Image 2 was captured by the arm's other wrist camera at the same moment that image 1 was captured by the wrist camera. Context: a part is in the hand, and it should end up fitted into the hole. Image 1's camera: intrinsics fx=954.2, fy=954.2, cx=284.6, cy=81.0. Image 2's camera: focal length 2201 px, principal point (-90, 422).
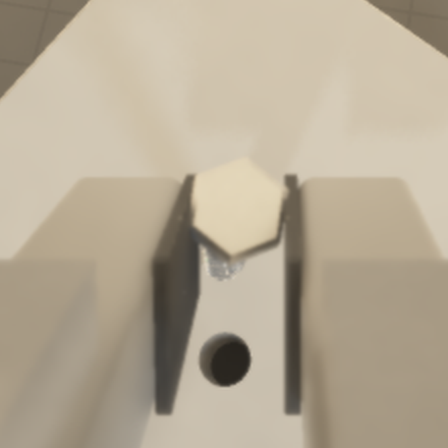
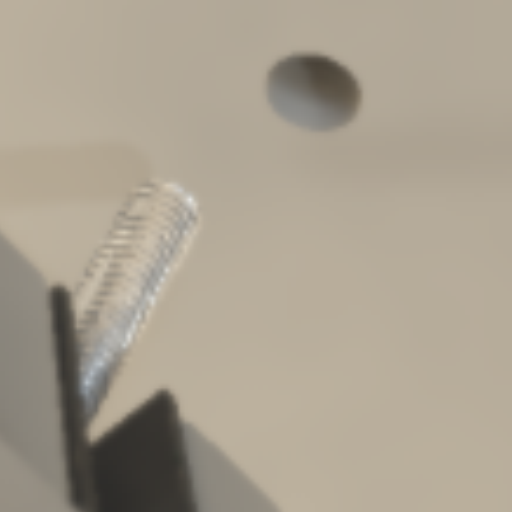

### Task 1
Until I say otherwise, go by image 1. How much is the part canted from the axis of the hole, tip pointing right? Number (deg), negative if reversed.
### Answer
-6

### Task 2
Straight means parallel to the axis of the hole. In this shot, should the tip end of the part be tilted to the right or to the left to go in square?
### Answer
It should be tilted to the right.

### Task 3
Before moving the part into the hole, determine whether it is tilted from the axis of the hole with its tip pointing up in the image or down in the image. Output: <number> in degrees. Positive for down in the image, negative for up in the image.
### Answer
0

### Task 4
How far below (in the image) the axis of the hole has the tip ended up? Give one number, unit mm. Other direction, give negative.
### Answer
-13

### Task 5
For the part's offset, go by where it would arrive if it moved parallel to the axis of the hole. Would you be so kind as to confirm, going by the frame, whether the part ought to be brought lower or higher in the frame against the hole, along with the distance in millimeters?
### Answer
Lower, 13 mm
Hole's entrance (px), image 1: (224, 359)
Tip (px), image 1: (222, 258)
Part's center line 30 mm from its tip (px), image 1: (234, 219)
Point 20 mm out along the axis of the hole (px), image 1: (214, 352)
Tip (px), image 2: (165, 209)
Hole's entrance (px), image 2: (312, 92)
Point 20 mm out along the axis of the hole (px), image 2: (243, 277)
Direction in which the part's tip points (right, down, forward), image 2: [0.41, -0.65, 0.64]
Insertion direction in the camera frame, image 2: [0.35, -0.72, 0.60]
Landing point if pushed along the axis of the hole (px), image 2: (186, 160)
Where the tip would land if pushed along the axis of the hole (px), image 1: (225, 264)
